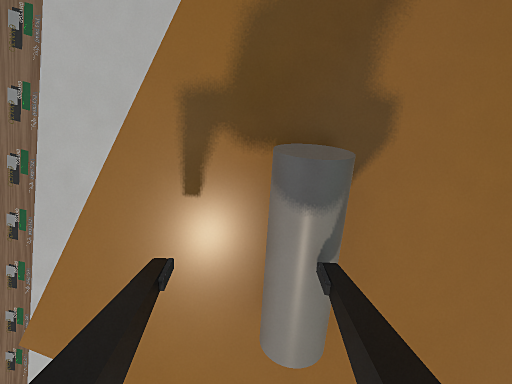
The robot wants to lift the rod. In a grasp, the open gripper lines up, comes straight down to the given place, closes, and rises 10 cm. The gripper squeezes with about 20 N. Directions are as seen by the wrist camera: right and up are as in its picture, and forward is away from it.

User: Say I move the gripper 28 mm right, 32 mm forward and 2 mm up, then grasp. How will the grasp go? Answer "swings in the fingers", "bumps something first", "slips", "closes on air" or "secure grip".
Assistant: secure grip

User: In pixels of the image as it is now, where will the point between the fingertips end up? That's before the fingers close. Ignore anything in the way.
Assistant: (294, 247)

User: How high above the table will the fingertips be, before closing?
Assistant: 12 mm

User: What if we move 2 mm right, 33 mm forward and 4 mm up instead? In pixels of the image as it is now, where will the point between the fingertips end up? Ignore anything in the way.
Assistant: (250, 244)

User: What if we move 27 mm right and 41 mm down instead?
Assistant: (301, 348)

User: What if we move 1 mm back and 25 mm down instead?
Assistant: (245, 315)

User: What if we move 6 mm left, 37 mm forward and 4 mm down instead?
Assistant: (238, 255)

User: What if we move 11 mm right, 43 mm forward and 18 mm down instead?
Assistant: (265, 276)

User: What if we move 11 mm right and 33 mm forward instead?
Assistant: (265, 251)
